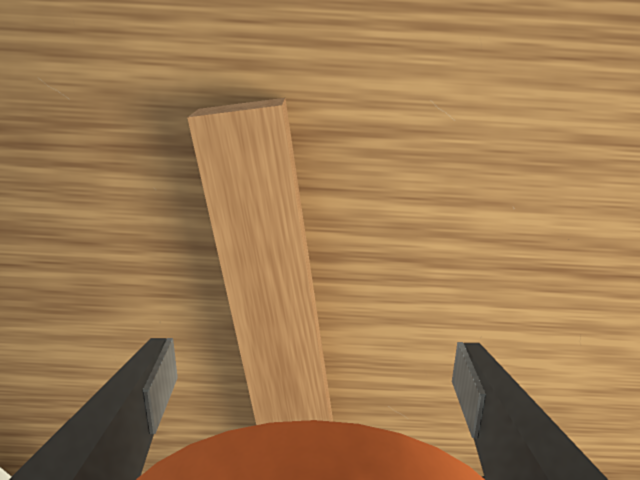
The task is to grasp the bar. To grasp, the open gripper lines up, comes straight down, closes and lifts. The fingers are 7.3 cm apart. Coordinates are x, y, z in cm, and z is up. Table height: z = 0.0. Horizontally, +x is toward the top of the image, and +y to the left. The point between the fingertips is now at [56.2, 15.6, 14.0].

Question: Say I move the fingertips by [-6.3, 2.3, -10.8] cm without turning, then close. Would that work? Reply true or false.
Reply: false

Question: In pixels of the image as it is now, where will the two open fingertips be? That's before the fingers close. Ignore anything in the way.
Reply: [199, 329] and [344, 331]

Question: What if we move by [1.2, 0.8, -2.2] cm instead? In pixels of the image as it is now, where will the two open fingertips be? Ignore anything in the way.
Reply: [163, 278] and [412, 282]

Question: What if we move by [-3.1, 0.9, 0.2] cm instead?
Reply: [153, 453] and [411, 456]

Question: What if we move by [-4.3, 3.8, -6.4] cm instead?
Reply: [135, 349] and [314, 351]

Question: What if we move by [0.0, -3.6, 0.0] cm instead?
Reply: [312, 357] and [590, 361]

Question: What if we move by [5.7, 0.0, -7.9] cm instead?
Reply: [214, 92] and [418, 96]

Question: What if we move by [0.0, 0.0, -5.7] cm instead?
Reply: [216, 262] and [416, 265]

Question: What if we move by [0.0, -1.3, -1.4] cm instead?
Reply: [232, 328] and [486, 332]

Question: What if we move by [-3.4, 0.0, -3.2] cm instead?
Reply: [210, 382] and [422, 385]
